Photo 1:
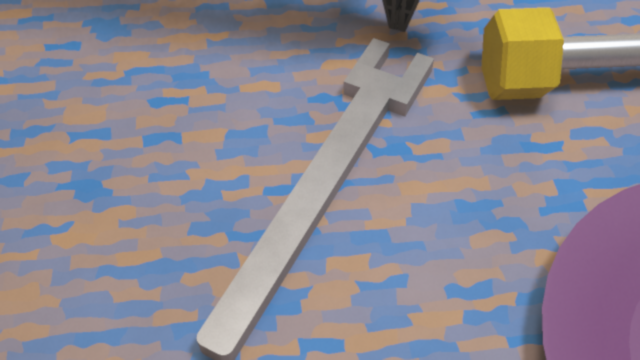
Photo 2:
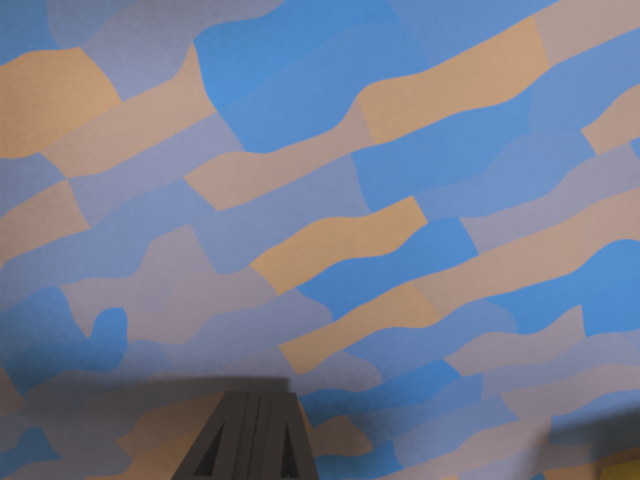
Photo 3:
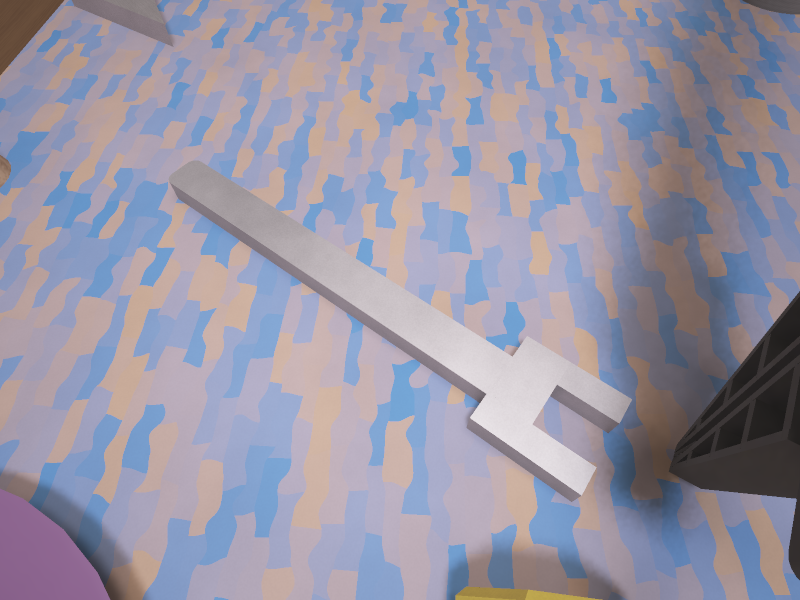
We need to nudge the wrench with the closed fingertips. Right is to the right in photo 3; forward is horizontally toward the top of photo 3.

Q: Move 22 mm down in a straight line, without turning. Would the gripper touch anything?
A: Yes
